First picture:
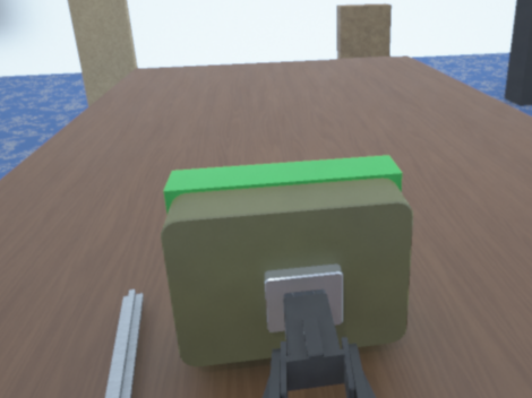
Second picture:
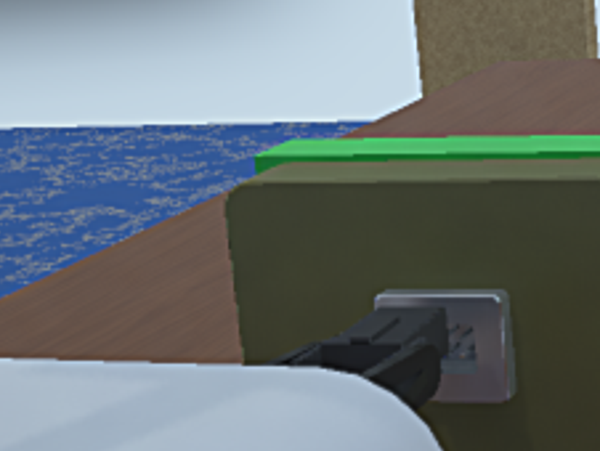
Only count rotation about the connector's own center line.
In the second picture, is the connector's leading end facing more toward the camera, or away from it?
away
